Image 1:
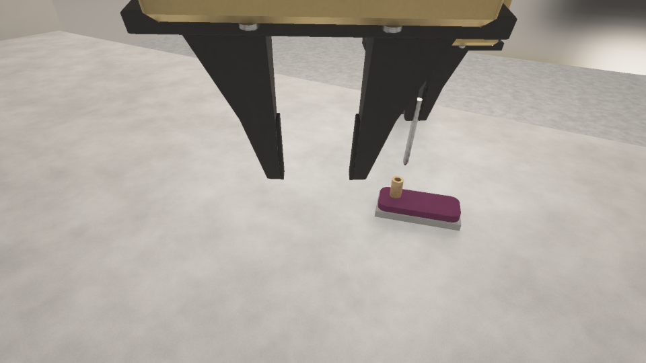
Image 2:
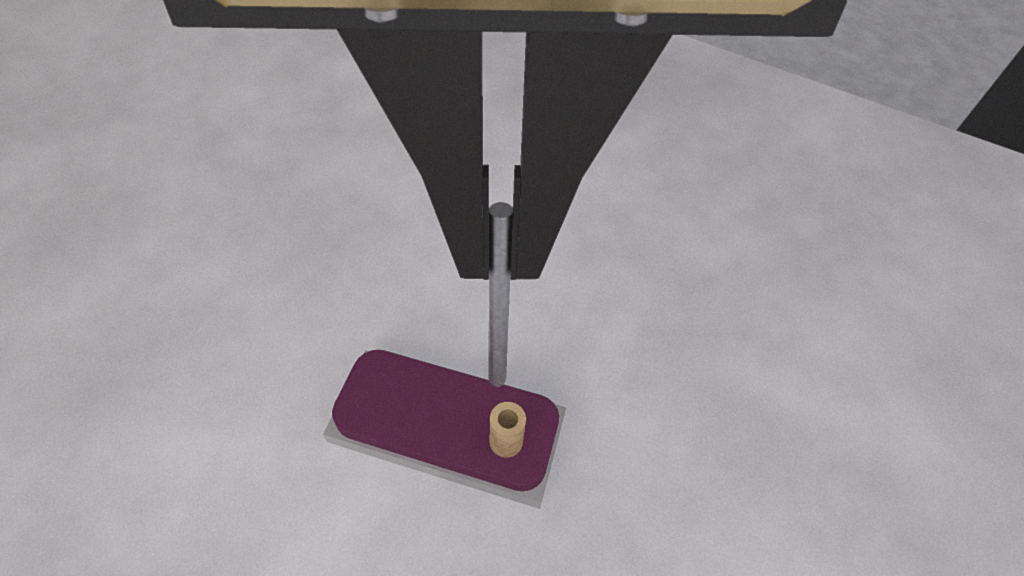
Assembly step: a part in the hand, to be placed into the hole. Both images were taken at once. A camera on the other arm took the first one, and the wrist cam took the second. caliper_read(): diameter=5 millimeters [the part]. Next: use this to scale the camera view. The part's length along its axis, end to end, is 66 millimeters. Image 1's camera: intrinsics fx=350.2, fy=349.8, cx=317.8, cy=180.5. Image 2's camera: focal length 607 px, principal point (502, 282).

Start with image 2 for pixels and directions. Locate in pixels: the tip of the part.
(497, 384)
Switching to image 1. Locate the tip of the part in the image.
(405, 164)
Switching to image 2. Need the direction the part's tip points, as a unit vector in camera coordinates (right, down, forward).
[-0.02, 0.67, 0.74]
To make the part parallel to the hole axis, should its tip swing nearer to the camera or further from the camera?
Further
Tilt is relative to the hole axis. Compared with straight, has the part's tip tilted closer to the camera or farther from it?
Closer to the camera.
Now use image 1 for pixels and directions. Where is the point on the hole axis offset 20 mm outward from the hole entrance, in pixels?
(400, 161)
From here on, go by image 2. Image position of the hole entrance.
(507, 418)
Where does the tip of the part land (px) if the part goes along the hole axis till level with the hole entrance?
(496, 410)
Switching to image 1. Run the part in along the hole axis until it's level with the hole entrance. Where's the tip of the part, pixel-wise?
(402, 180)
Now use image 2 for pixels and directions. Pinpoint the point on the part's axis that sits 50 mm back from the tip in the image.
(499, 262)
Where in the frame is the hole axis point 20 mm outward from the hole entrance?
(510, 389)
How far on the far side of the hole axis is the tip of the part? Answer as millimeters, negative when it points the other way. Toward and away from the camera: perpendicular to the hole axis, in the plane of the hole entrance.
2.3
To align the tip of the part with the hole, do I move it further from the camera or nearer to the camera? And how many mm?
Nearer, 2.3 mm
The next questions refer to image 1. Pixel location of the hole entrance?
(397, 179)
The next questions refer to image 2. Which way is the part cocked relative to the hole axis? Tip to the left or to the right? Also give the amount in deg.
Right, 0.7°
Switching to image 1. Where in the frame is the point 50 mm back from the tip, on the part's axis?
(415, 116)
